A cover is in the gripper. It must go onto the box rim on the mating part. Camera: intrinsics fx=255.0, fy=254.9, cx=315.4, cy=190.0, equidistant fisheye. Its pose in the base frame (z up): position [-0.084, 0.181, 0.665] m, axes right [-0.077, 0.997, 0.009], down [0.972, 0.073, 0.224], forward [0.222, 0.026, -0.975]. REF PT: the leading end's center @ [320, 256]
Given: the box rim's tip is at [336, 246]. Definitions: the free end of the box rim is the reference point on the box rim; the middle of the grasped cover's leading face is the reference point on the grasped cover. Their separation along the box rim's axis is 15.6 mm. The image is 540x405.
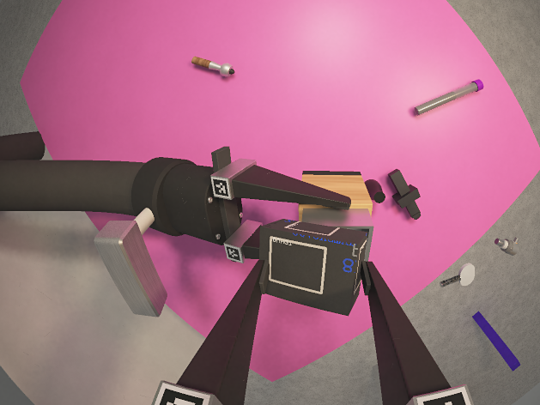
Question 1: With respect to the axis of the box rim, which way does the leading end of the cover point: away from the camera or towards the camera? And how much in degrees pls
away, 23°

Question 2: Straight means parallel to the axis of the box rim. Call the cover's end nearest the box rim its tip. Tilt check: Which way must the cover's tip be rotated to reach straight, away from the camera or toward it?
The tip must be rotated 23° toward the camera.

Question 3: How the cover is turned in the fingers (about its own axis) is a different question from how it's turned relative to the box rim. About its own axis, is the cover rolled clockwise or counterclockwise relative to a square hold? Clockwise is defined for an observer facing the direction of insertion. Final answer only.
clockwise

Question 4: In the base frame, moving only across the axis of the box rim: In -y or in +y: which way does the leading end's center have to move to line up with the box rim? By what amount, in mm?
+y, 11.0 mm

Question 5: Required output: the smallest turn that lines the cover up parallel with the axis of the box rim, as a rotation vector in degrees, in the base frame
[-22, 19, 5]

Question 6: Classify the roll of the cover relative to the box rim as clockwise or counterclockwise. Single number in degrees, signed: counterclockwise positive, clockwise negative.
0

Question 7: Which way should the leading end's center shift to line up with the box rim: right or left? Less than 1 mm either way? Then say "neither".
right

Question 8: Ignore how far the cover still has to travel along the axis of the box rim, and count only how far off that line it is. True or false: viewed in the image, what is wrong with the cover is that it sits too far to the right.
False

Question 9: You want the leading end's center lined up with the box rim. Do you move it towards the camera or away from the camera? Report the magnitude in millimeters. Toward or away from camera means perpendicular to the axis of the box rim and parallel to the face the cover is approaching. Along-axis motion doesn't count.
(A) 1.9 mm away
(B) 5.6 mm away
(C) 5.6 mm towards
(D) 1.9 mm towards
B

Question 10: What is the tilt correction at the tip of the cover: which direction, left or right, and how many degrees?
Left, 19°

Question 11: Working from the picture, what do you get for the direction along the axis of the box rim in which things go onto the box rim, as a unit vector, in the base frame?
[-0.22, 0.00, -0.98]

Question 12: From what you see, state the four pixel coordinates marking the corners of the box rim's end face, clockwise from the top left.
[301, 225], [373, 226], [367, 264], [302, 264]

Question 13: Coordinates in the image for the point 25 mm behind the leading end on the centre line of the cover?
[303, 271]

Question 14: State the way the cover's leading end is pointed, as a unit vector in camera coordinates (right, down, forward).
[0.35, -0.06, 0.93]
